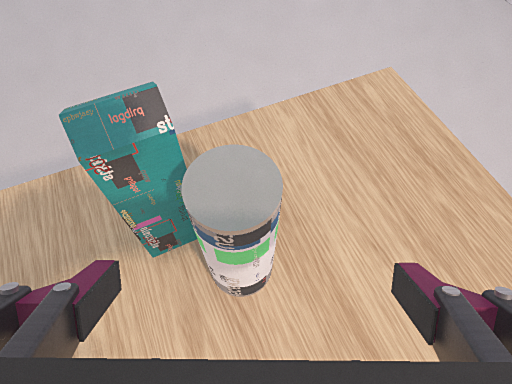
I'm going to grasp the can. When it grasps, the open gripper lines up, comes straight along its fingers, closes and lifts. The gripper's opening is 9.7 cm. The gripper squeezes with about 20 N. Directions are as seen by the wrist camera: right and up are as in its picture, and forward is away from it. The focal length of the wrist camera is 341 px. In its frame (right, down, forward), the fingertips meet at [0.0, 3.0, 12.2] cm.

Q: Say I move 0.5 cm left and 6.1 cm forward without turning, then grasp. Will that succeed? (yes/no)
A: no

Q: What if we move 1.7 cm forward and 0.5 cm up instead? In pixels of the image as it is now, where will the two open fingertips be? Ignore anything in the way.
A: [137, 252] and [375, 254]

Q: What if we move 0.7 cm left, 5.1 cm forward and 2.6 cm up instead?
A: [146, 200] and [338, 201]

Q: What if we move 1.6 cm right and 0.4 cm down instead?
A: [166, 285] and [438, 288]
